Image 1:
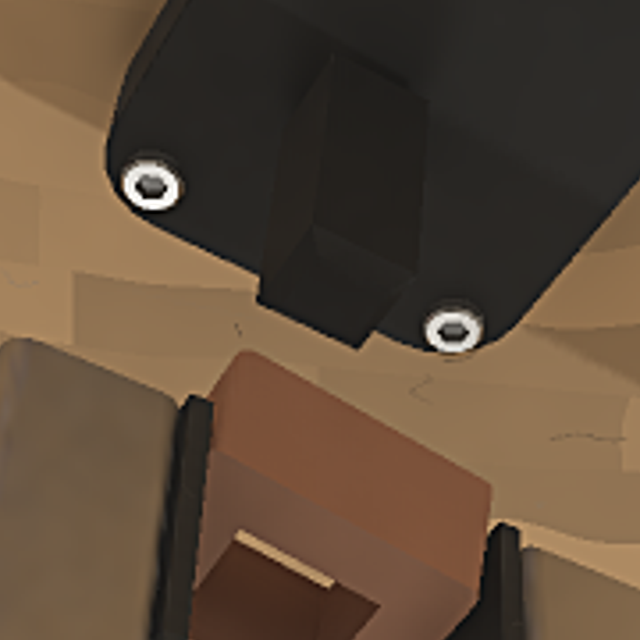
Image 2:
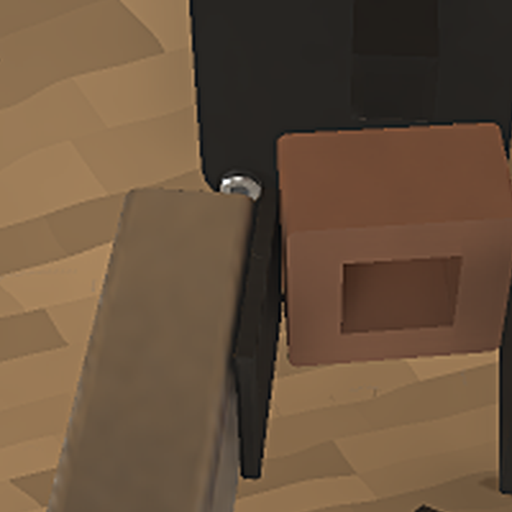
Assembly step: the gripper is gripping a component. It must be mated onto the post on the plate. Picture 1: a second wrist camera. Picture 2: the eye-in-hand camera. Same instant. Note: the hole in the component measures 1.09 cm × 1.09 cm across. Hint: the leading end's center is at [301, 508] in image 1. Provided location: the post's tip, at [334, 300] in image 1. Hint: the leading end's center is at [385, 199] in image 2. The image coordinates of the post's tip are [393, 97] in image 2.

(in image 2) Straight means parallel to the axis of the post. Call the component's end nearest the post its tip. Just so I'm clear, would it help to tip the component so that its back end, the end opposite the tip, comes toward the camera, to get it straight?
Yes
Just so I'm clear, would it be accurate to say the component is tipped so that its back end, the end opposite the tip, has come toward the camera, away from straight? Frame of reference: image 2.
No
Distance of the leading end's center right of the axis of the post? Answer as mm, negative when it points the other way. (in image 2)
-0.8
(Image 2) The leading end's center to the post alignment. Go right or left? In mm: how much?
0.8 mm right
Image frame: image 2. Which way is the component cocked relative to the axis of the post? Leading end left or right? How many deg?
7° left
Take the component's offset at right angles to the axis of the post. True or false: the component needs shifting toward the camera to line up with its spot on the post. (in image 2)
False
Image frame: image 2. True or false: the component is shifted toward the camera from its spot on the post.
True
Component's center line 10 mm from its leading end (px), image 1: [277, 598]
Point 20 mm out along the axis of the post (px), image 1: [314, 480]
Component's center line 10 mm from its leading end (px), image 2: [397, 279]
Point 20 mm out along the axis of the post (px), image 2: [392, 230]
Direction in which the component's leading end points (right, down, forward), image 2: [-0.14, -0.75, 0.64]
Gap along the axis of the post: 19.3 mm
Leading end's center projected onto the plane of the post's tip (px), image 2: [386, 71]
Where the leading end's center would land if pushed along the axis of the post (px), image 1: [321, 335]
